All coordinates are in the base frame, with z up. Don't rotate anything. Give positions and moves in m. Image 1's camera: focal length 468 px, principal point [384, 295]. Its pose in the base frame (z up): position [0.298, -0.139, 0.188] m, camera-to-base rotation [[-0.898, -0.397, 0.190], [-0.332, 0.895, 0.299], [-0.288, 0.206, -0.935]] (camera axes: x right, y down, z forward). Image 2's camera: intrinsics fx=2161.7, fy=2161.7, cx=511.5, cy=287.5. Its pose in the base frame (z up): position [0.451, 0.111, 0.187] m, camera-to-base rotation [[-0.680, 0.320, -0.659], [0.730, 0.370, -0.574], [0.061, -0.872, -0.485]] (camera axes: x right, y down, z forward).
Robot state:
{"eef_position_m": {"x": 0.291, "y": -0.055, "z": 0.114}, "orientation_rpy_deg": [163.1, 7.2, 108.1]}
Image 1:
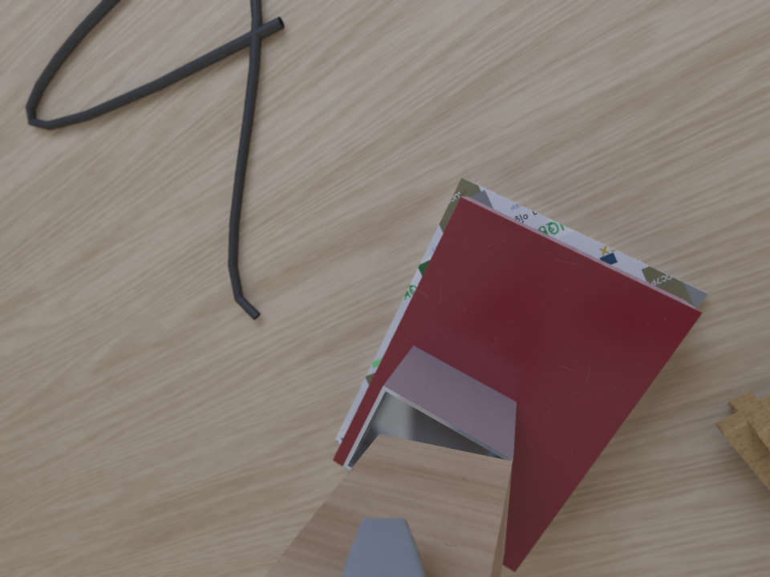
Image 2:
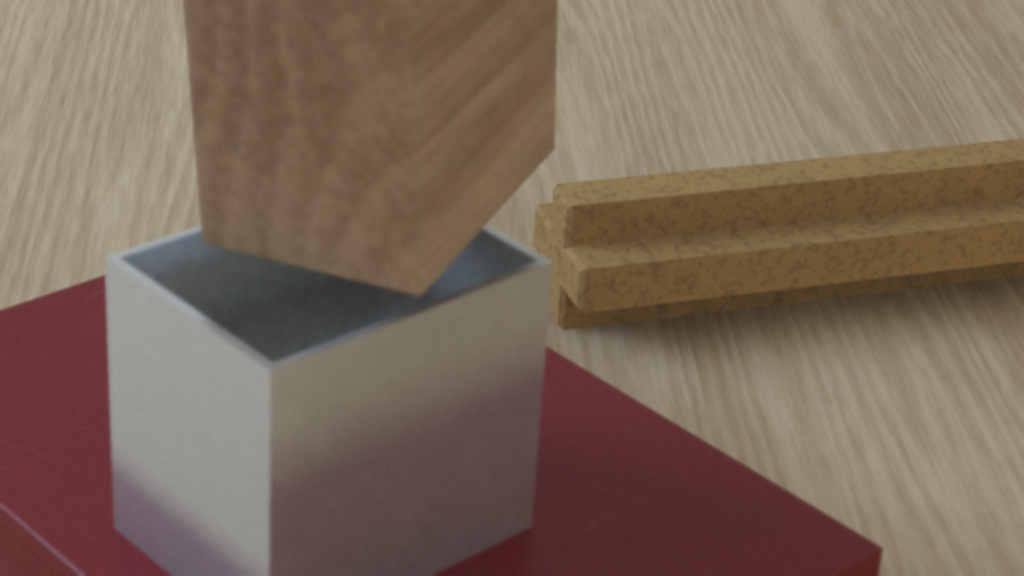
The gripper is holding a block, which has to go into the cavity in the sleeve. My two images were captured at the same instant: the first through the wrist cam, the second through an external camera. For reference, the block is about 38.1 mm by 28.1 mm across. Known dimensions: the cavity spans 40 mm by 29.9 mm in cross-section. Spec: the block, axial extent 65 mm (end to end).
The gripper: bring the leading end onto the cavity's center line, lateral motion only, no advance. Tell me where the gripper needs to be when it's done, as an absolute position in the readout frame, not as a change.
{"x": 0.299, "y": -0.056, "z": 0.114}
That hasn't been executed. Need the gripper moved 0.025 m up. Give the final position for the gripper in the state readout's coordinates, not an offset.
{"x": 0.291, "y": -0.055, "z": 0.139}
